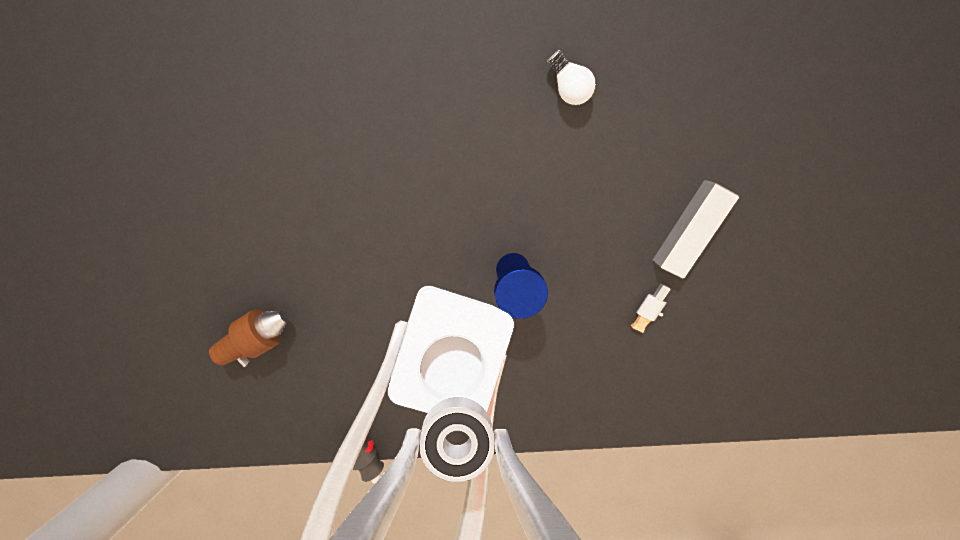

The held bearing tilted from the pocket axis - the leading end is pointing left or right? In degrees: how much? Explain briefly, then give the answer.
Leading end at (457, 431)
10 mm back along its center line: (457, 441)
If it were straight, that would be at (459, 441)
The difference has a component of 2.5 px left
At about 2.81 px/mm, that's 2.5 / 2.81 = 0.9 mm
Its back end leans asin(0.9 / 10) = 5° that way, so its leading end points right
Answer: Right, 5°
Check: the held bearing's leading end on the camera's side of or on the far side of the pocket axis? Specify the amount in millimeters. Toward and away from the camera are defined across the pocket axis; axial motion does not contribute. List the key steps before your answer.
Leading end at (457, 431), pocket at (453, 369)
Gap along the axis ≈ 19.1 mm
Pushed straight in, it lands at (453, 416)
Its miss has a component of 44.5 px away from the camera
Scale that way ≈ 2.34 px/mm
Offset = 44.5 / 2.34 = 19.0 mm
Answer: Far side, 19.0 mm
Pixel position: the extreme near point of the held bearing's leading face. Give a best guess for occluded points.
(447, 398)
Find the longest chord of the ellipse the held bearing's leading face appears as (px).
71 px
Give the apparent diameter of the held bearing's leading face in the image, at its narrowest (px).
69 px
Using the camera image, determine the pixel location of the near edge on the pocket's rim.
(444, 338)
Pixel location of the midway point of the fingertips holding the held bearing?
(457, 435)
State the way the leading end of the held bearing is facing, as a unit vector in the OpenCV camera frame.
[-0.04, -0.01, 1.00]
